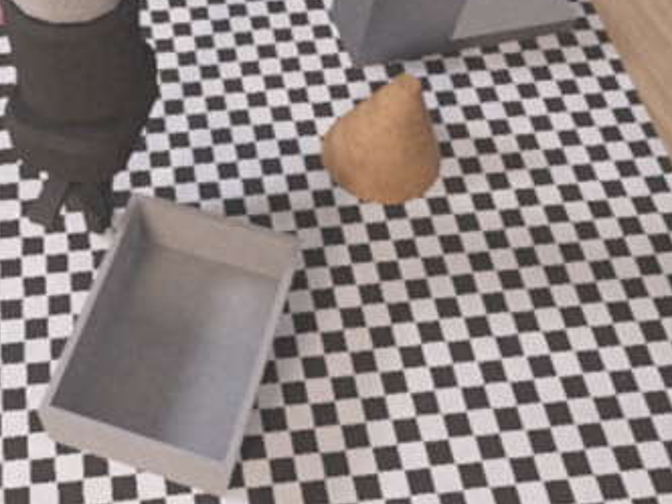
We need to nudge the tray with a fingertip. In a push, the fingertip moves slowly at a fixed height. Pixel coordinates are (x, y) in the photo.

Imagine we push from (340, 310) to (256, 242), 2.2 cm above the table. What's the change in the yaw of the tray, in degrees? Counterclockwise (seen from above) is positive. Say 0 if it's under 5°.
19
